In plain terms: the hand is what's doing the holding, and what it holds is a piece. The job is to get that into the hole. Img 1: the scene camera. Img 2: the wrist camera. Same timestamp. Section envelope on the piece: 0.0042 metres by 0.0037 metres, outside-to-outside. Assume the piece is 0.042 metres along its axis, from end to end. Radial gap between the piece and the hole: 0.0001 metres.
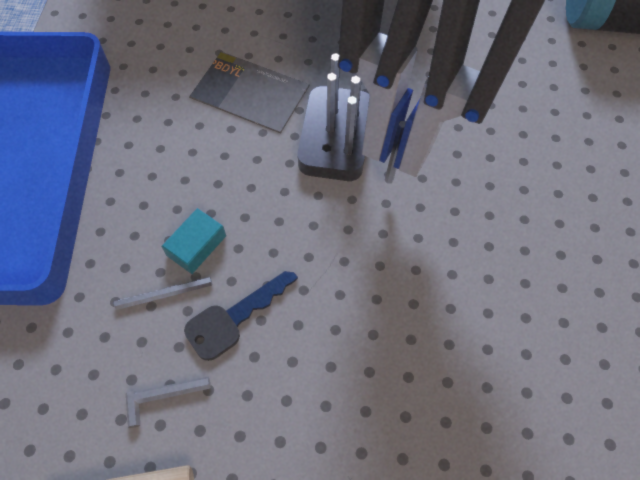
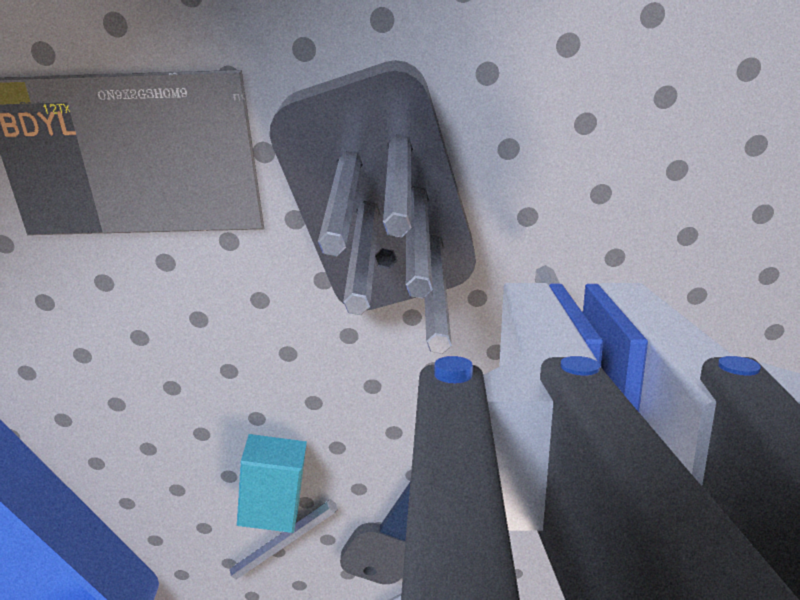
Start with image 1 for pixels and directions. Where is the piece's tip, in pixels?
(388, 180)
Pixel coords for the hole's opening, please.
(326, 147)
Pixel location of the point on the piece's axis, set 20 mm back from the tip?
(395, 155)
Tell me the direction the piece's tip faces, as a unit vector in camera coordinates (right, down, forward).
[-0.04, 0.44, 0.90]
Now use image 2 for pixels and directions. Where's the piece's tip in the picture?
(543, 273)
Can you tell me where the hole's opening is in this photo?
(385, 258)
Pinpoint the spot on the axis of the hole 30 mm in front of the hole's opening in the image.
(380, 337)
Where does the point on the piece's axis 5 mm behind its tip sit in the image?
(548, 284)
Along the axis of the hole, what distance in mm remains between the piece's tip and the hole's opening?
0.2 mm
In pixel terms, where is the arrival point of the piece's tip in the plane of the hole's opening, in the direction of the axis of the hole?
(543, 272)
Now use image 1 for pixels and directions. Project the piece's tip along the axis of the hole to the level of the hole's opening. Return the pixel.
(388, 180)
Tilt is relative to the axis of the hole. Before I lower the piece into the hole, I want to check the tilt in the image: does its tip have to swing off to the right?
Yes
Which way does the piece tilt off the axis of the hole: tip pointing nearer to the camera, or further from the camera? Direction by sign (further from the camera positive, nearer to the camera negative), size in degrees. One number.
-1
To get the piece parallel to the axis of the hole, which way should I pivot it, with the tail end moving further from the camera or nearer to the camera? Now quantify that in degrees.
1° nearer
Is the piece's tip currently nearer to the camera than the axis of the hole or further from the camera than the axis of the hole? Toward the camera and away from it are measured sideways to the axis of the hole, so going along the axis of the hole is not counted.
Nearer
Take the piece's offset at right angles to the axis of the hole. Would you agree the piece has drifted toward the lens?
Yes
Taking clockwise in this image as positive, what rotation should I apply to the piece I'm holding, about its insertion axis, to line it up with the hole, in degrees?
-18°
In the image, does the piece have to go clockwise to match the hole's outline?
No.
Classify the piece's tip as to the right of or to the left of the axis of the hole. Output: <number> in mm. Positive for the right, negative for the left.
+30.0
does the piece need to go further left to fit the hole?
yes
